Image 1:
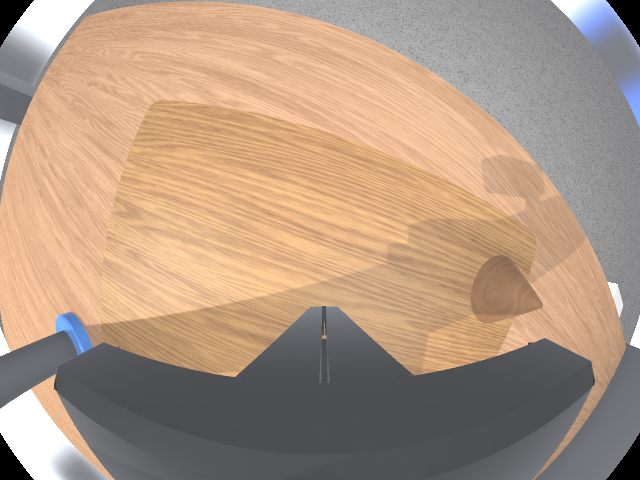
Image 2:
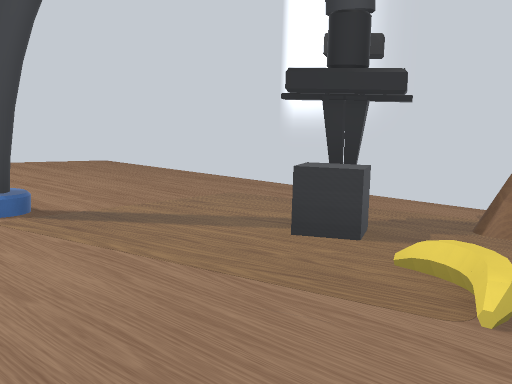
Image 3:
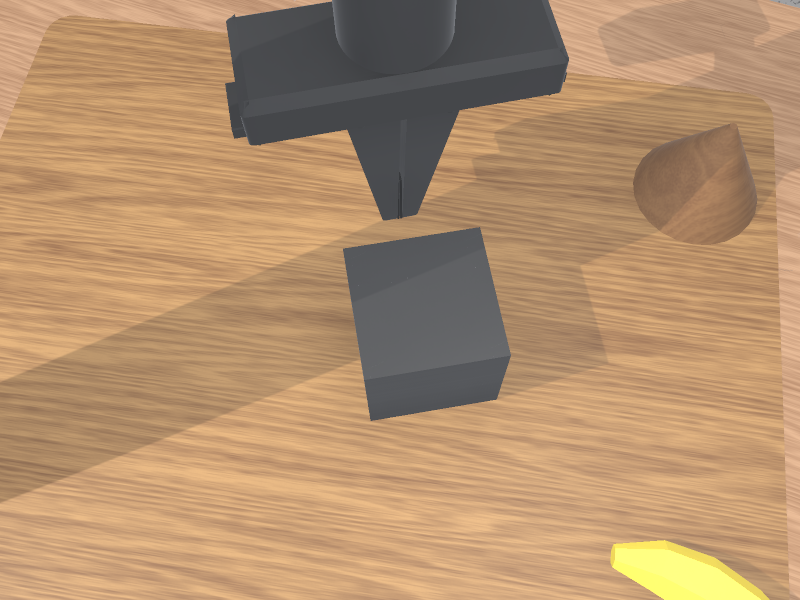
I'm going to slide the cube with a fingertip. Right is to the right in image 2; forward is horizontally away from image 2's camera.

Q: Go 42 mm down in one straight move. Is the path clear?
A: No
